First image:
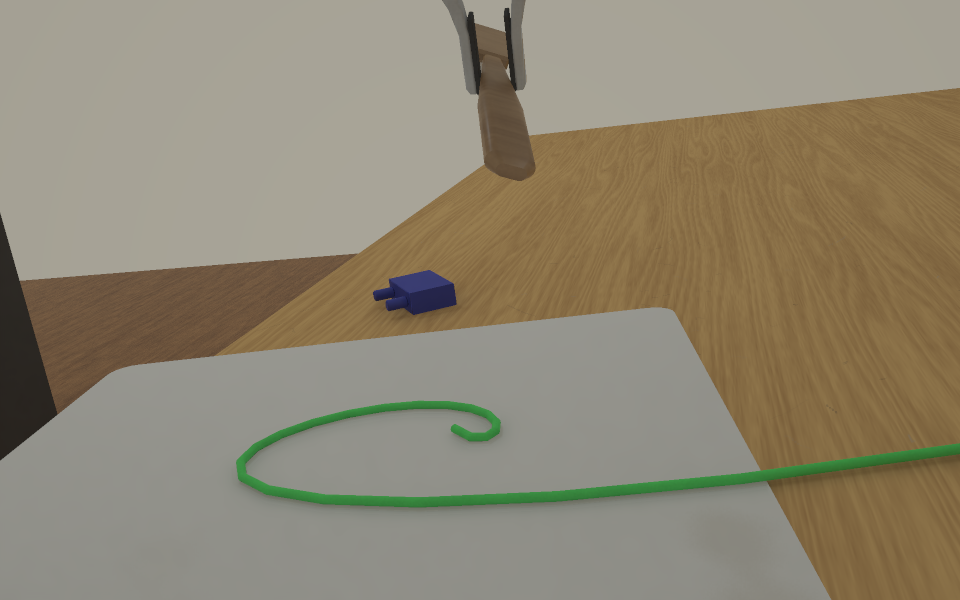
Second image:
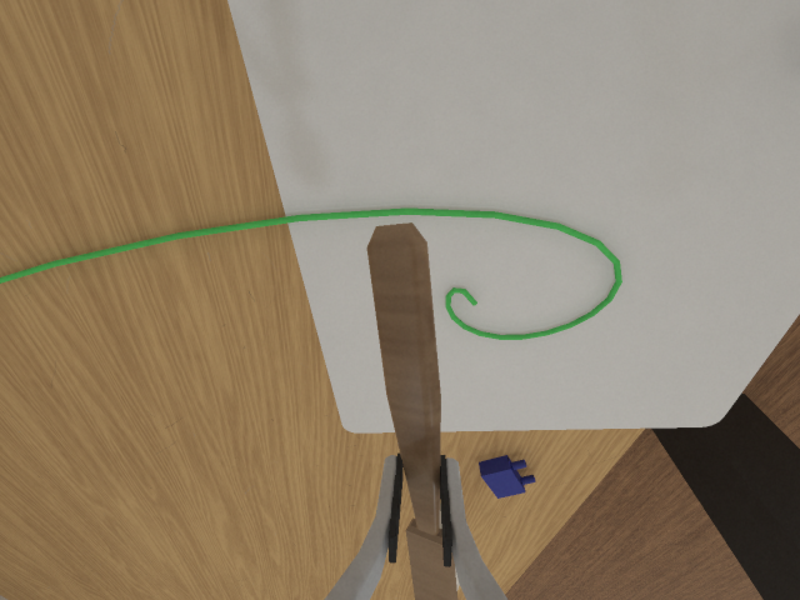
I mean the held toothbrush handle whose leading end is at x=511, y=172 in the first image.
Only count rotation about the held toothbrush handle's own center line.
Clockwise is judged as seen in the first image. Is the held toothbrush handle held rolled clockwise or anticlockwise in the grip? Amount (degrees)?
25 deg clockwise
